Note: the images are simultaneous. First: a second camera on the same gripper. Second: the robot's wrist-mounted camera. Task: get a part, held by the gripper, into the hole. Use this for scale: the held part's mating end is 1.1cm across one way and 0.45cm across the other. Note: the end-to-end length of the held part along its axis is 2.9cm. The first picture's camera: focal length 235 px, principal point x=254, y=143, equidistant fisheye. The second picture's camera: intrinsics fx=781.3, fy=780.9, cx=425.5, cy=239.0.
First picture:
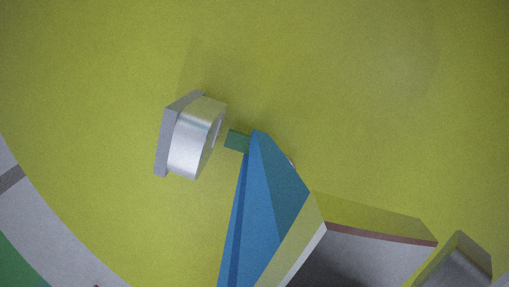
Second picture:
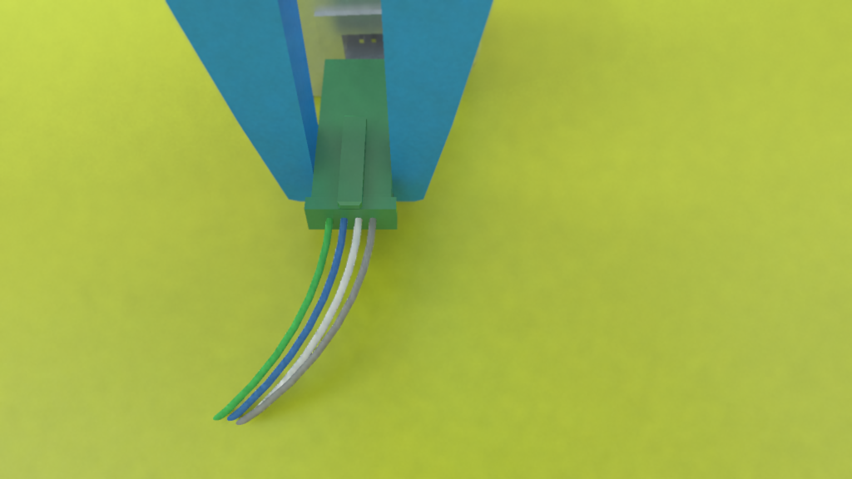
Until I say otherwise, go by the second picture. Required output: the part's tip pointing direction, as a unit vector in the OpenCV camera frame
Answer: [0.00, -0.84, 0.55]
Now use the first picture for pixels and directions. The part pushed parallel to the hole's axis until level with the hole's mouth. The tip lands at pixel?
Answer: x=218, y=134
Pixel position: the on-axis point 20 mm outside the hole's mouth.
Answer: x=249, y=141
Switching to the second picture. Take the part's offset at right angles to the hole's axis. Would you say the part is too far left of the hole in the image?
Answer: Yes
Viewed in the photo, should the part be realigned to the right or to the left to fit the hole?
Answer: Right
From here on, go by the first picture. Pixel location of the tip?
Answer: x=226, y=137
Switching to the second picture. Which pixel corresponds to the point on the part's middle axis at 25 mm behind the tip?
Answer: x=353, y=194
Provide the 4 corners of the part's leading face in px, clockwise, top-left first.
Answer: x=325, y=57, x=395, y=57, x=396, y=78, x=328, y=78
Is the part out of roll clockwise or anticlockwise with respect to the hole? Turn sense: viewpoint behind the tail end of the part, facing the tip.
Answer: Clockwise
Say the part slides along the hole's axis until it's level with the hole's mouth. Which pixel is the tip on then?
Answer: x=363, y=45
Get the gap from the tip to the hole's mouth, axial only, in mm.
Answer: 5.5 mm
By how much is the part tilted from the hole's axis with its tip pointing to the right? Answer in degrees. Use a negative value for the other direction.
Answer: -1
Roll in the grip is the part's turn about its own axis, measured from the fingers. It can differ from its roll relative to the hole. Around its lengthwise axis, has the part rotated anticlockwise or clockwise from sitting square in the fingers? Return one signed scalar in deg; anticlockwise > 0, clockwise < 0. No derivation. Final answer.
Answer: 0
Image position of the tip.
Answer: x=361, y=68
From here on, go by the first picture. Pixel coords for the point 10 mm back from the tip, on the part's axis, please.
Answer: x=241, y=142
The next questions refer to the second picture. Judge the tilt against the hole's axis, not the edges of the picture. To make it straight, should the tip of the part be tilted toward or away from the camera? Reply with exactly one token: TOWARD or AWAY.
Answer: AWAY
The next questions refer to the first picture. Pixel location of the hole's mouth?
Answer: x=219, y=130
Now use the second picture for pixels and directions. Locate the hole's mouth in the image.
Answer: x=379, y=46
